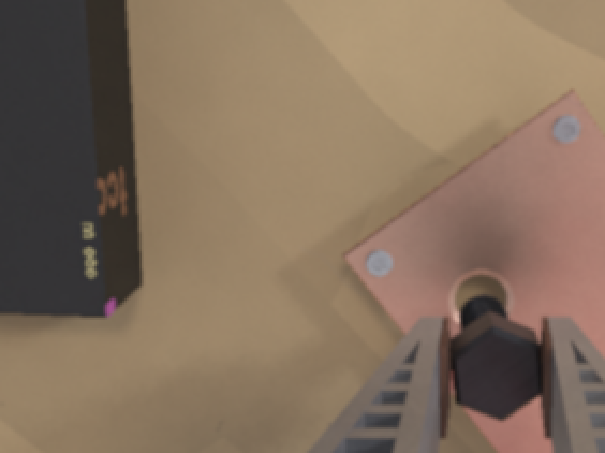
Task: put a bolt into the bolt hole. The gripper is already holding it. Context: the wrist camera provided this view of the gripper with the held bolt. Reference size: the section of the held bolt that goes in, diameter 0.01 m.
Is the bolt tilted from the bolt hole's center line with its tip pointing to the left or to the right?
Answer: left

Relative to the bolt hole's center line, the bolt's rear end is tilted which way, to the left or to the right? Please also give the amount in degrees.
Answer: right, 3.0°
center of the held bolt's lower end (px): (482, 316)
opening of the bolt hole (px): (481, 301)
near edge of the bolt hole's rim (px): (478, 275)
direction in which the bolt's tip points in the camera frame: [-0.10, -0.33, 0.94]
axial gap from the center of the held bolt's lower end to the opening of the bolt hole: 10.0 mm
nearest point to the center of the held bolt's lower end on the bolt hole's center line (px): (482, 315)
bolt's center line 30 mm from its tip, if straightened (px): (488, 370)
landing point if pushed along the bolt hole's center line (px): (481, 302)
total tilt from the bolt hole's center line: 3.3°
